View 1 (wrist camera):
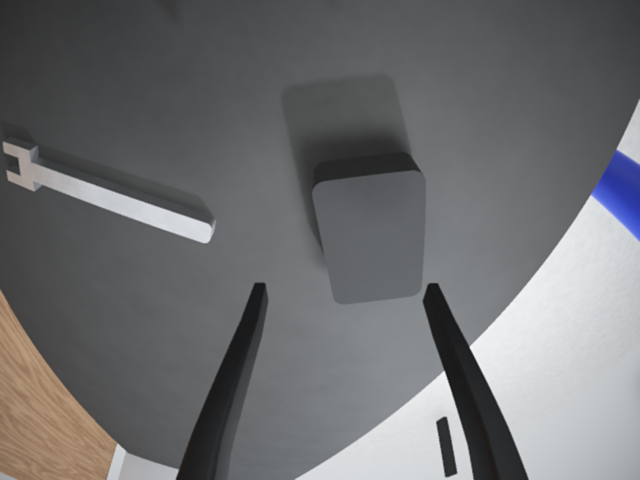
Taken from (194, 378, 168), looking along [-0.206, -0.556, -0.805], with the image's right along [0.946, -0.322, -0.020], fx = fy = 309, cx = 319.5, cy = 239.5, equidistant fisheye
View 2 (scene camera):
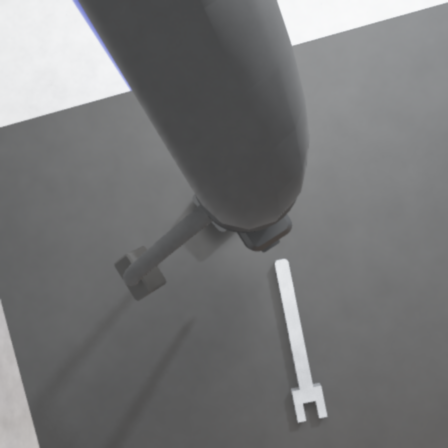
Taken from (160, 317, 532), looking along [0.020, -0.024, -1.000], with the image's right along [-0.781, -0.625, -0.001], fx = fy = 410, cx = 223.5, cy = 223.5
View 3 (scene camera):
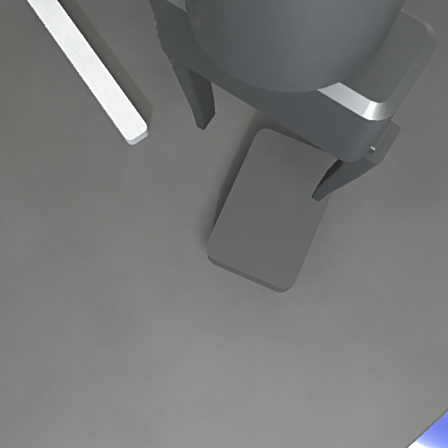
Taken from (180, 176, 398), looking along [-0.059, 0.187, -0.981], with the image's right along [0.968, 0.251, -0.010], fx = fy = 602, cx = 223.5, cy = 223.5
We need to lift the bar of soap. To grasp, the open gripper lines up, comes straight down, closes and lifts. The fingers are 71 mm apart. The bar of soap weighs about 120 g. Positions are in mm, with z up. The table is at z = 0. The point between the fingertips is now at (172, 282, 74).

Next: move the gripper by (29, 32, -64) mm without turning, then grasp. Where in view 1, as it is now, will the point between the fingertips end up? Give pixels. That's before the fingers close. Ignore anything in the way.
(376, 154)

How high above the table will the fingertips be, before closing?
10 mm

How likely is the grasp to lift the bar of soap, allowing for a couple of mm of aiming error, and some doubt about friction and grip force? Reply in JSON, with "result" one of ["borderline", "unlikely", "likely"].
{"result": "unlikely"}

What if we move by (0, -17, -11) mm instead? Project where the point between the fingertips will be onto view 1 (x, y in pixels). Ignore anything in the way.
(355, 300)

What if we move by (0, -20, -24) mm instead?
(355, 286)

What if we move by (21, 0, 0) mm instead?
(395, 282)

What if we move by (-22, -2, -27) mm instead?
(305, 267)

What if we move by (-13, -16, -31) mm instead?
(330, 277)

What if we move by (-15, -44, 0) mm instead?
(342, 351)

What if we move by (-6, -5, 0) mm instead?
(337, 304)
